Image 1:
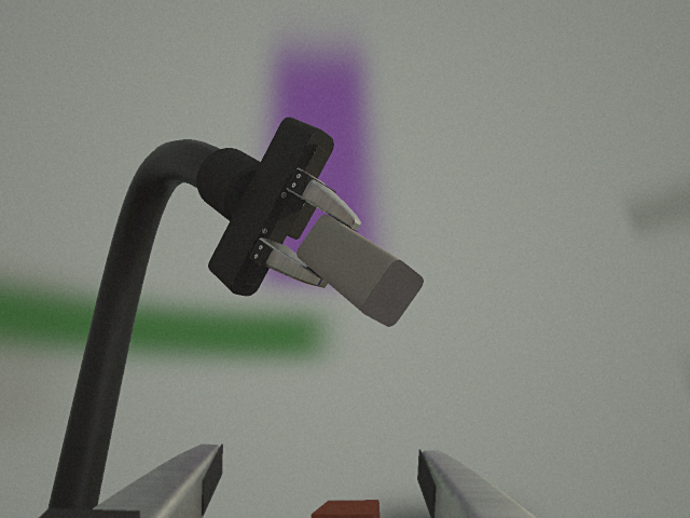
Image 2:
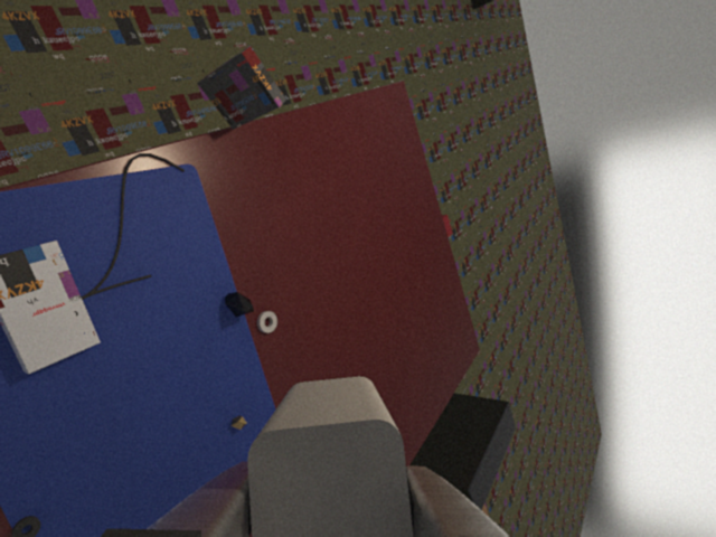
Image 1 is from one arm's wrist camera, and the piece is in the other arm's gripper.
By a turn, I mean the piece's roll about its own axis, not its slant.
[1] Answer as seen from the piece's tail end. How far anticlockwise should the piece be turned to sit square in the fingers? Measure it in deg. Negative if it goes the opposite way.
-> -7.5
